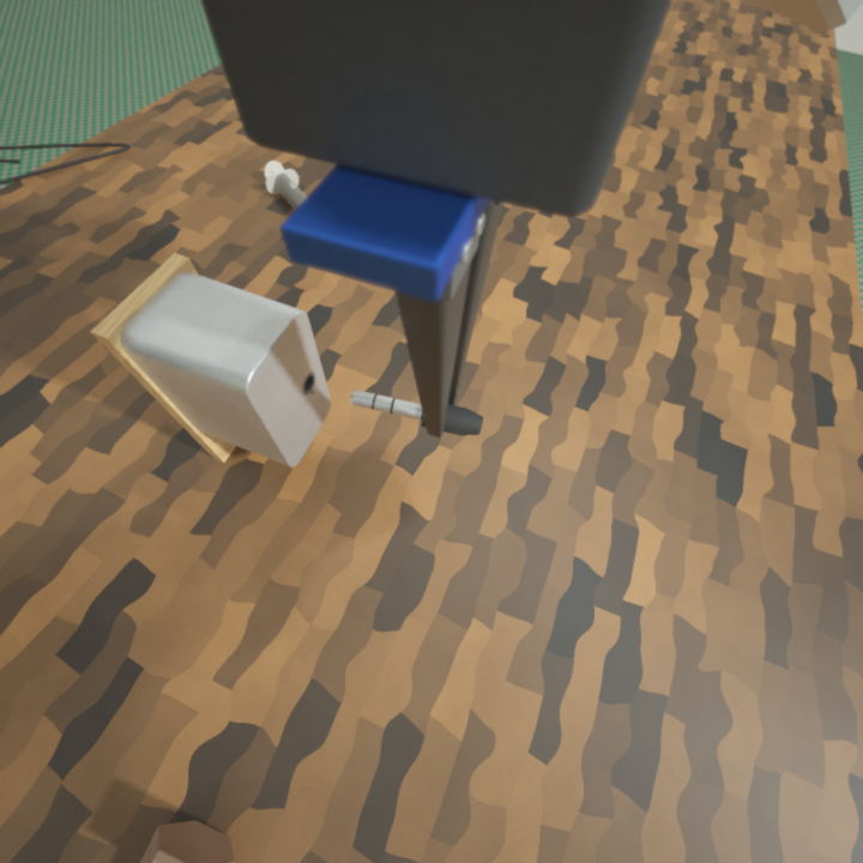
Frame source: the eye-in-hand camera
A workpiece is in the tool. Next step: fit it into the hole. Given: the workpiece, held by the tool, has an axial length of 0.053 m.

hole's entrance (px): (309, 383)
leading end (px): (352, 397)
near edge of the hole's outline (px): (305, 382)
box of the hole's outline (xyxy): [304, 375, 313, 391]
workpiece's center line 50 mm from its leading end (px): (473, 424)
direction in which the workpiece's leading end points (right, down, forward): [-0.97, -0.22, 0.05]
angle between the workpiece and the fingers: 93°
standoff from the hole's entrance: 20.9 mm
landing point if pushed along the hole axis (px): (306, 380)

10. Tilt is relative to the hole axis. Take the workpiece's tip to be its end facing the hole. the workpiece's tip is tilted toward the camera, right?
yes

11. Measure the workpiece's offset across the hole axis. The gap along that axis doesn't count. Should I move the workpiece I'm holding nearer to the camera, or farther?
I should move it farther.

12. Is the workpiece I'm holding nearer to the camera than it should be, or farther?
It's nearer than it should be.

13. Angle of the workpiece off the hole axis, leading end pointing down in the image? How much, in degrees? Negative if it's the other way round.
7
